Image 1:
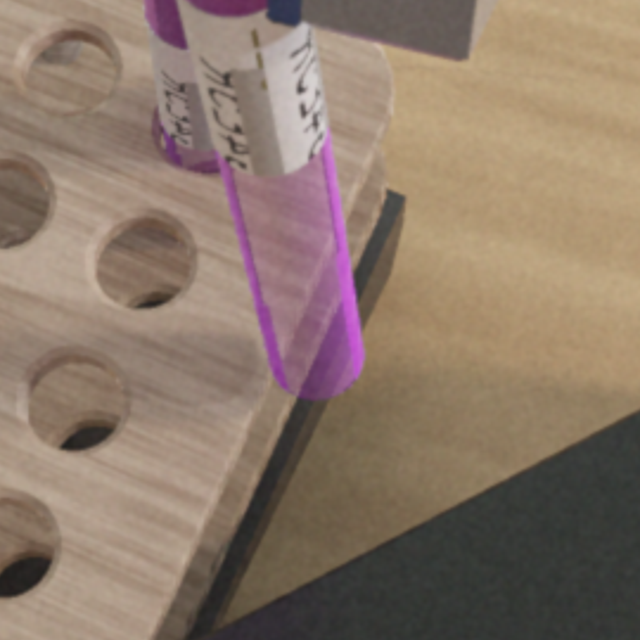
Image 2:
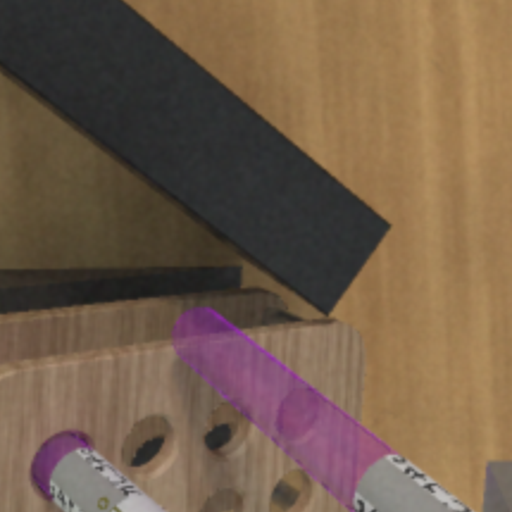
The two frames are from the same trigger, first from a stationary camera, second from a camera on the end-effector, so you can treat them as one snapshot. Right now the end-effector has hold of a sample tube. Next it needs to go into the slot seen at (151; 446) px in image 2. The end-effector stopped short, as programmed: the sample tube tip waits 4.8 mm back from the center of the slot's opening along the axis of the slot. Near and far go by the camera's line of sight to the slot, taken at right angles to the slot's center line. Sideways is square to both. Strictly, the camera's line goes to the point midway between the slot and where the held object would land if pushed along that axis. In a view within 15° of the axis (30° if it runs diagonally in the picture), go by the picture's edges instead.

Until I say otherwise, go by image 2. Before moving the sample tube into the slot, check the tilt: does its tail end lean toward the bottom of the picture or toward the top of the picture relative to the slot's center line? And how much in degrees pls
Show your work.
Leading end at (194, 331)
50 mm back along its center line: (396, 500)
If it were straight, that would be at (419, 451)
The difference has a component of 53.8 px toward the bottom of the picture
At about 8.85 px/mm, that's 53.8 / 8.85 = 6.1 mm
Its tail end leans asin(6.1 / 50) = 7° that way, so its leading end points toward the top of the picture
=> Down, 7°
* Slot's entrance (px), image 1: (141, 260)
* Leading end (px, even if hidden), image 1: (316, 359)
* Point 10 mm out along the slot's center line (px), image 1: (134, 226)
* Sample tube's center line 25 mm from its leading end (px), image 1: (294, 248)
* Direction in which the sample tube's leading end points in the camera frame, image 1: [0.14, 0.45, 0.88]
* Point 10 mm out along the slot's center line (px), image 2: (183, 471)
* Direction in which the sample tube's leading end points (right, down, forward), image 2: [-0.53, -0.19, 0.83]
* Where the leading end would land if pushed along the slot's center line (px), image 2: (179, 323)
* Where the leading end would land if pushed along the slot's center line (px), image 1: (316, 373)
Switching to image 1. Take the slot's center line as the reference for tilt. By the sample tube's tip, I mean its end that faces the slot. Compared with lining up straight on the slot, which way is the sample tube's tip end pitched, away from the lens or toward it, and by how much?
Toward the lens, 6°
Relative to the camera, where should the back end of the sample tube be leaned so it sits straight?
Toward the camera
